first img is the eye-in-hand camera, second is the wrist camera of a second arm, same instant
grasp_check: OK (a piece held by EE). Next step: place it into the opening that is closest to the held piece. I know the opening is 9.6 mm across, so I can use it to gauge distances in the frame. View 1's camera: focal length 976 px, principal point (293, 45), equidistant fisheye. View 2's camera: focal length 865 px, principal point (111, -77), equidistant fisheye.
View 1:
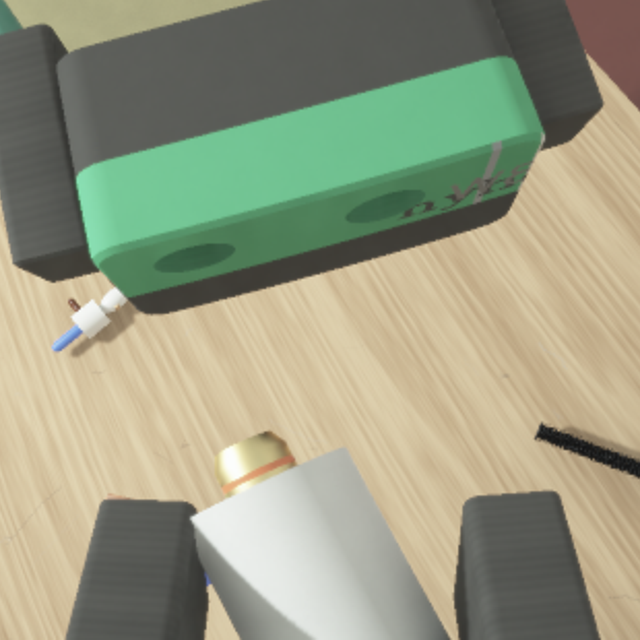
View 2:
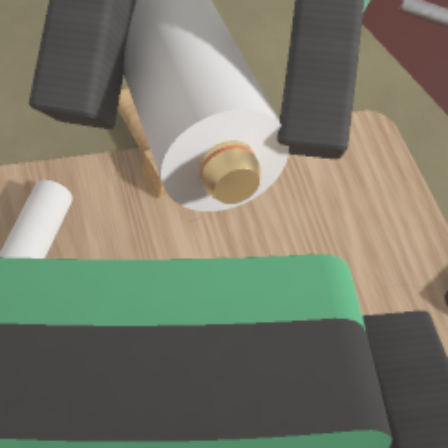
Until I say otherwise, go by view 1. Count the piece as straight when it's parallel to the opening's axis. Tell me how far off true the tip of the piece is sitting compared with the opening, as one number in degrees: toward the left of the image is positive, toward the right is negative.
11°
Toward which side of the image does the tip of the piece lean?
Left
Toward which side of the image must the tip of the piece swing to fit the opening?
Right
